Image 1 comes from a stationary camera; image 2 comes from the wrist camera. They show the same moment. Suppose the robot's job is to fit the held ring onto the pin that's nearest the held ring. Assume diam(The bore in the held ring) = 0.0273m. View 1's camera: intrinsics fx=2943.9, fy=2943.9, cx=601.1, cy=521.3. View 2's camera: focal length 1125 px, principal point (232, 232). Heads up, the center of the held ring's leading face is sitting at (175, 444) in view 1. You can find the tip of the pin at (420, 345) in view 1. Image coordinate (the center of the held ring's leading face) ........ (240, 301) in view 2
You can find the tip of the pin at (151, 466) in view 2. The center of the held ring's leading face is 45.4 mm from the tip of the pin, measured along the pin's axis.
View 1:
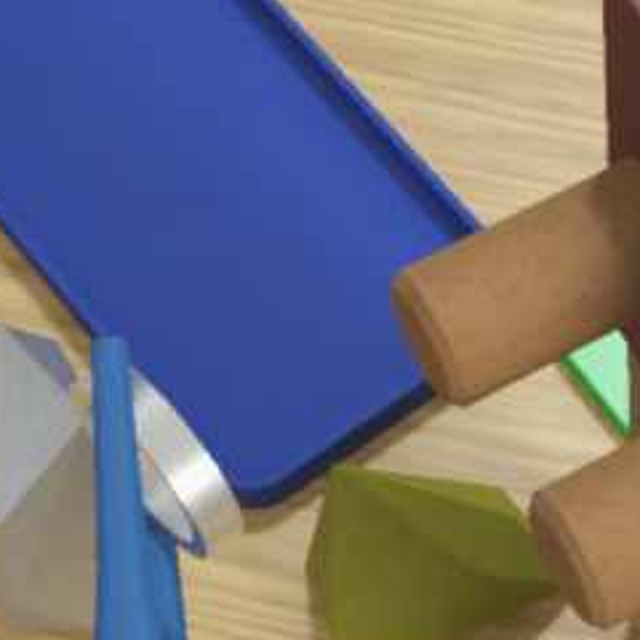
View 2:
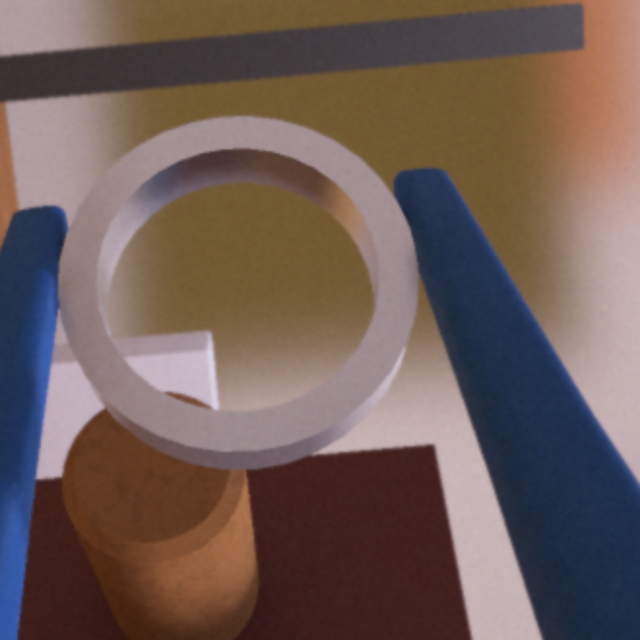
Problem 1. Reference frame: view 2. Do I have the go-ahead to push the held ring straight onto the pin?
No. Swing the held ring's rear end 12.0° further from the camera, pivoting on its leading end. Shift the held ring 13.8 mm to the left and 5.6 mm further from the camera. Then guide it straight on.
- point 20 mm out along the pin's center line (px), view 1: (314, 398)
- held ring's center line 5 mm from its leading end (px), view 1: (150, 463)
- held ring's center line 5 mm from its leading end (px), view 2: (238, 282)
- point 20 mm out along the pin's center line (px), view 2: (132, 397)
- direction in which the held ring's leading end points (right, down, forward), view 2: [0.04, 0.41, 0.91]
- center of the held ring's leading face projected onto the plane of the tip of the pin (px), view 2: (258, 484)
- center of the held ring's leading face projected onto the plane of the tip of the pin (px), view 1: (425, 319)
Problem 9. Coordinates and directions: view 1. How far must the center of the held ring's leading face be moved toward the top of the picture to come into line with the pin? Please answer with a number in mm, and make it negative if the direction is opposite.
-3.4
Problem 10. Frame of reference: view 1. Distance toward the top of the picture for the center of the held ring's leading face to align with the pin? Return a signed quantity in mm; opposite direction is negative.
-3.4
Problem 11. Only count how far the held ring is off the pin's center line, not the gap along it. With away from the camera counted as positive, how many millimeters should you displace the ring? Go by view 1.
14.5 mm
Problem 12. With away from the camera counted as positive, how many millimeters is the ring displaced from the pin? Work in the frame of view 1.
-14.5 mm
